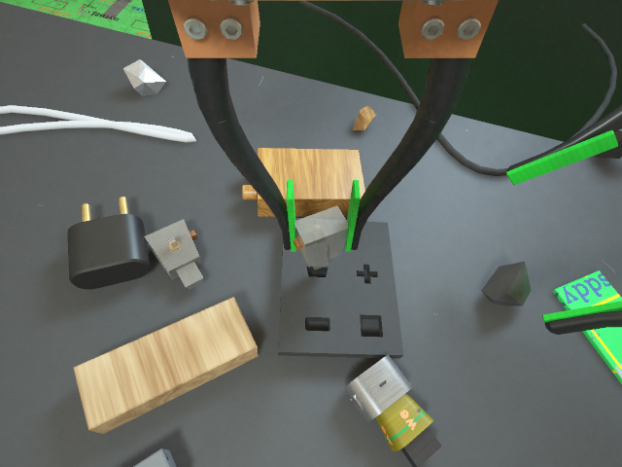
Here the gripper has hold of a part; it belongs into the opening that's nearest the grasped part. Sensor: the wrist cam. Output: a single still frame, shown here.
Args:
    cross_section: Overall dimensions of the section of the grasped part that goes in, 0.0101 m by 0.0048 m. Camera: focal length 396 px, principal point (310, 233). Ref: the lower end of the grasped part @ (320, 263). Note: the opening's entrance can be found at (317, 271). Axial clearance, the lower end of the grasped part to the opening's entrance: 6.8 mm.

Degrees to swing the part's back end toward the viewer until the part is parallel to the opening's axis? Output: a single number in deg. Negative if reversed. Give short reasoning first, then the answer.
If it were straight, the part would be seen about 28° from end-on
It's seen about 30° from end-on
Its back end leans 30 - 28 = 2° away from the viewer, so its lower end points toward the viewer
So: 2
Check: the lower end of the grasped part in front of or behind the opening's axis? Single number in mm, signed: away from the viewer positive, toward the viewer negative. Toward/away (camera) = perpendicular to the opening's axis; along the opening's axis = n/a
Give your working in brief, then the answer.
Lower end at (320, 263), opening at (317, 271)
Gap along the axis ≈ 6.8 mm
Pushed straight in, it lands at (318, 269)
Its miss has a component of 2.4 px away from the viewer
Scale that way ≈ 1.69 px/mm
Offset = 2.4 / 1.69 = 1.4 mm
So: 1.4
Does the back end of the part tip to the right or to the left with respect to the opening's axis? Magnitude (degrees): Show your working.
Lower end at (320, 263)
30 mm back along its center line: (321, 231)
If it were straight, that would be at (327, 233)
The difference has a component of 6.8 px to the left
At about 2.21 px/mm, that's 6.8 / 2.21 = 3.1 mm
Its back end leans asin(3.1 / 30) = 6° that way, so its lower end points to the right
So: left, 6°
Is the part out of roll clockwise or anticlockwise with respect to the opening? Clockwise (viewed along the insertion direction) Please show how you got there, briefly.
Across its lower end, its midline runs from (311, 267) to (328, 260)
Matched to the opening, that would run from (311, 263) to (329, 263)
So it's rolled about 24° anticlockwise
So: anticlockwise
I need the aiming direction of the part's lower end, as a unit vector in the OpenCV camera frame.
[0.00, 0.56, 0.83]
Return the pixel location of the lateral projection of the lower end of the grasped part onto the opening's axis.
(318, 265)
